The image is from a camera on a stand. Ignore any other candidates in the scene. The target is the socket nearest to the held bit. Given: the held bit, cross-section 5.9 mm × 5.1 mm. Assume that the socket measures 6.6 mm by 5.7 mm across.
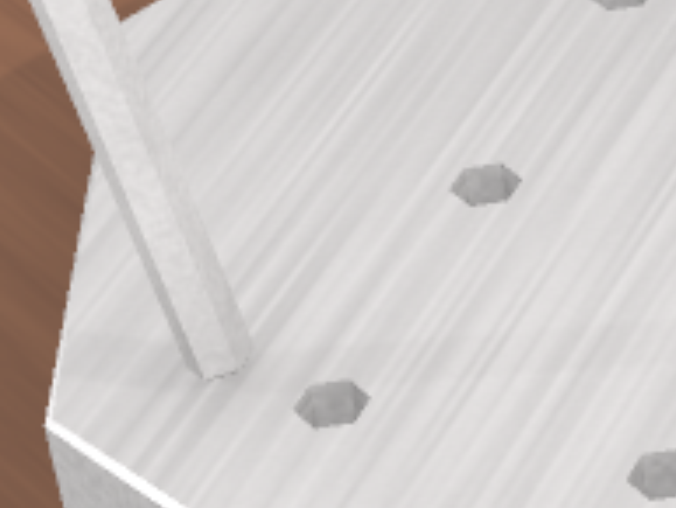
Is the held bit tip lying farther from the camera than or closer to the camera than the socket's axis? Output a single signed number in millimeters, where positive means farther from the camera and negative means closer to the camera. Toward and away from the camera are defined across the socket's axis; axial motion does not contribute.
6.3
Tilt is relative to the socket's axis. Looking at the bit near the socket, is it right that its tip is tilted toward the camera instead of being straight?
Yes
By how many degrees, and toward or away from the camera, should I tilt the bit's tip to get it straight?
7 degrees, away from the camera.
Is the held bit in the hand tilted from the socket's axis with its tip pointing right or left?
right
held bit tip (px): (222, 361)
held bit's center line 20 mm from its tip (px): (140, 167)
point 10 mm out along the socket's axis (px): (315, 311)
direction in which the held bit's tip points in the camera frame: [0.24, 0.80, 0.55]
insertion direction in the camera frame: [0.05, 0.78, 0.63]
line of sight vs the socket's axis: 50°
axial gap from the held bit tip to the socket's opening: 1.5 mm
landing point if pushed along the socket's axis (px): (225, 375)
